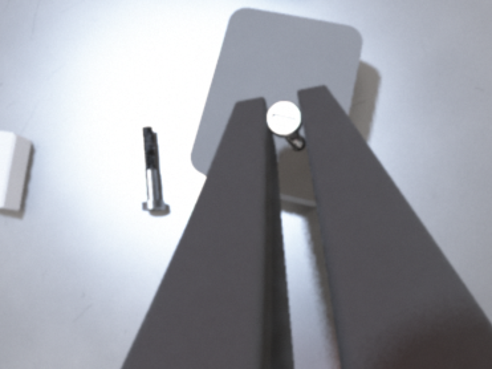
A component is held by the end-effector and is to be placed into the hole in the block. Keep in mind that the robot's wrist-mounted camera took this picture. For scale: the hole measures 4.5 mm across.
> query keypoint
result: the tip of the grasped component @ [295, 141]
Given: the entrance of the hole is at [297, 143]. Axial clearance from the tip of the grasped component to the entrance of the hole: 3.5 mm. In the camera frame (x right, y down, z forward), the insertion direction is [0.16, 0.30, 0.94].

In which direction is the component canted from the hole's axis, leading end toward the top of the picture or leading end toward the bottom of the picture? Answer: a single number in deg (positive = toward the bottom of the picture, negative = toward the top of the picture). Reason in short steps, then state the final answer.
Leading end at [295, 141]
20 mm back along its center line: [287, 125]
If it were straight, that would be at [289, 124]
The difference has a component of 0.5 px toward the bottom of the picture
At about 4.37 px/mm, that's 0.5 / 4.37 = 0.1 mm
Its tail end leans asin(0.1 / 20) = 0° that way
Answer: 0
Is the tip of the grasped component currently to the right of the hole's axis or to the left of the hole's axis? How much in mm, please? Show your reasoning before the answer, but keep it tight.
Leading end at [295, 141], hole at [297, 143]
Gap along the axis ≈ 3.5 mm
Pushed straight in, it lands at [295, 144]
Its miss has a component of 1.9 px to the left
Scale that way ≈ 3.73 px/mm
Offset = 1.9 / 3.73 = 0.5 mm
Answer: Left, 0.5 mm
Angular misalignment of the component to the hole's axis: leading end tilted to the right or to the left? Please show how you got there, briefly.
Leading end at [295, 141]
20 mm back along its center line: [287, 125]
If it were straight, that would be at [289, 124]
The difference has a component of 2.6 px to the left
At about 4.47 px/mm, that's 2.6 / 4.47 = 0.6 mm
Its tail end leans asin(0.6 / 20) = 2° that way, so its leading end points to the right
Answer: Right
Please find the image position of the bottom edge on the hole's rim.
[298, 151]
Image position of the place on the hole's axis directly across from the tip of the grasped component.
[297, 140]
